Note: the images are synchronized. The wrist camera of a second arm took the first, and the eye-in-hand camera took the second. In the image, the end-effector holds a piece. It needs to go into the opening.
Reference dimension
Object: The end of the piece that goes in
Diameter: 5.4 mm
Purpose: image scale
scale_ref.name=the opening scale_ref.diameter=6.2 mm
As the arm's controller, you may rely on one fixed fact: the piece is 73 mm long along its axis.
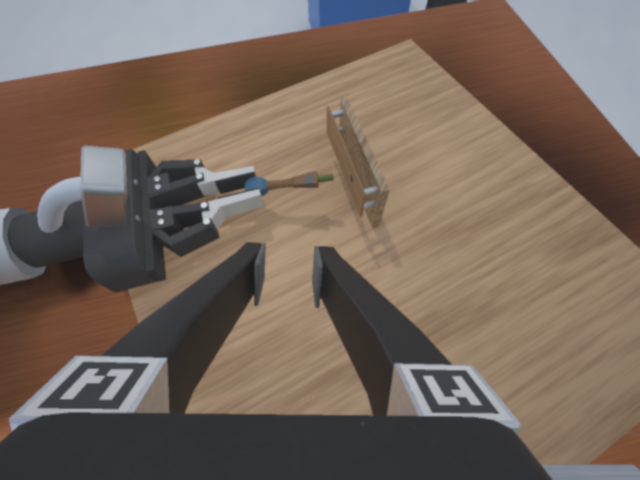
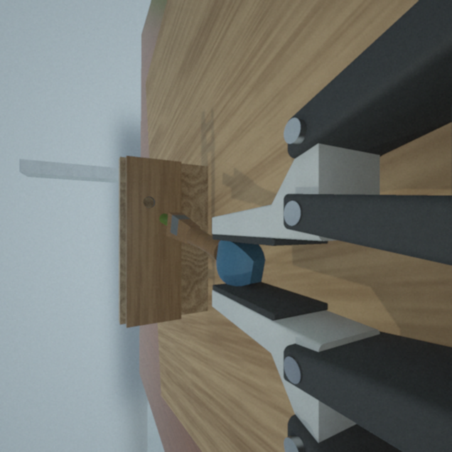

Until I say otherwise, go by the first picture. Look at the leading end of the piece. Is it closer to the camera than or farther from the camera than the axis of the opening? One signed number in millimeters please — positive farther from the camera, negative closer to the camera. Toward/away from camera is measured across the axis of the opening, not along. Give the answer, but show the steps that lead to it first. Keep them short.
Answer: The first picture: tip at (333, 177), opening at (351, 178)
The second picture: tip at (163, 218), opening at (149, 202)
Let g be the gap along the axis, d the offset away from the first picture's camera, and s the offset downward in the first picture
s ≈ -4.5 mm
In the first picture it looks 13.9 mm out along the axis: 0.97 g + 0.24 d = 13.9
In the second picture it looks 10.4 mm across the axis (down is positive): 0.86 d - 0.52 s = 10.4
Solving: g = 12.0 mm, d = 9.4 mm
Final answer: 9.4

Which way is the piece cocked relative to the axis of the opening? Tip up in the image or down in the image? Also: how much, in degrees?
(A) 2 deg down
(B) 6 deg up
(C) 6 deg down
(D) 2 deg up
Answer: C

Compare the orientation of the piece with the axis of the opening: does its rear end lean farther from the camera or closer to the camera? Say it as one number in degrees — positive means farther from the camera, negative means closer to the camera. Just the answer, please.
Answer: 16
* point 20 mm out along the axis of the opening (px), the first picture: (326, 184)
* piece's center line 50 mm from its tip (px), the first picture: (273, 185)
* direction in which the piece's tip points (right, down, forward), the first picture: [0.98, -0.10, -0.15]
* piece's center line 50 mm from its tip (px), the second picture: (216, 248)
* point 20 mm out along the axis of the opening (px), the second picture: (157, 199)
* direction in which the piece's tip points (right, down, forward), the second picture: [-0.58, -0.25, 0.77]
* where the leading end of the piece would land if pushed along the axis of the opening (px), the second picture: (158, 218)
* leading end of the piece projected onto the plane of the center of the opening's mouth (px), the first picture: (347, 173)
